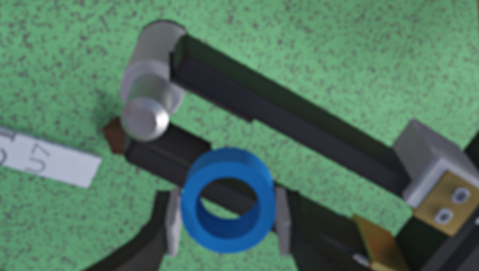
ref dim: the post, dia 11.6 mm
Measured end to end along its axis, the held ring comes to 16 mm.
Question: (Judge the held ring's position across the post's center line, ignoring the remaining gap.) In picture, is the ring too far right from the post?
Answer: Yes

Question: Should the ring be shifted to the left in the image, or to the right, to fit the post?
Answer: It should be shifted to the left.

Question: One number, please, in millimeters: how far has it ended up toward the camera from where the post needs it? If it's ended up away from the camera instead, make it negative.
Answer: -11 mm

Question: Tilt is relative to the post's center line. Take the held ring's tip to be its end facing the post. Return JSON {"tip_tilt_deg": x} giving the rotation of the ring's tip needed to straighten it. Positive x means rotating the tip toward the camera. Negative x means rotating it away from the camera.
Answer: {"tip_tilt_deg": 12}

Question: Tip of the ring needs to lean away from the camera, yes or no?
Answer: No

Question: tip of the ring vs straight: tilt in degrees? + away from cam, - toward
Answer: +12°

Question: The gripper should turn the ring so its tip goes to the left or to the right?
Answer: So the tip goes to the left.
